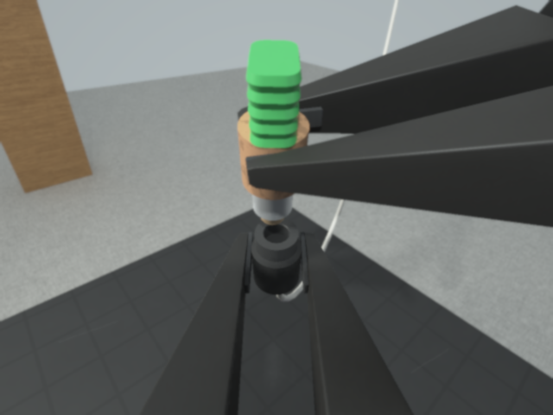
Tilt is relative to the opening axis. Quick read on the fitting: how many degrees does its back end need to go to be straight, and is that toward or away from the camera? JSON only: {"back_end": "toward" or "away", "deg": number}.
{"back_end": "away", "deg": 5}
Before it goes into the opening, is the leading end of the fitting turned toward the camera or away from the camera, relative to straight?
away
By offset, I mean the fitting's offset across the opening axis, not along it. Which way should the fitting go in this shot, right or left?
It should go right.
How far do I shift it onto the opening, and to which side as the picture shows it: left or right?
1 mm to the right
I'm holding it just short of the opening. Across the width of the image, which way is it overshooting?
To the left.
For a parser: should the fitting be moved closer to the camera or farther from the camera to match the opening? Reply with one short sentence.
It should be moved closer to the camera.
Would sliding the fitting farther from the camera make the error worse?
Yes
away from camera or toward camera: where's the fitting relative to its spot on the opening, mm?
away from camera, 1 mm
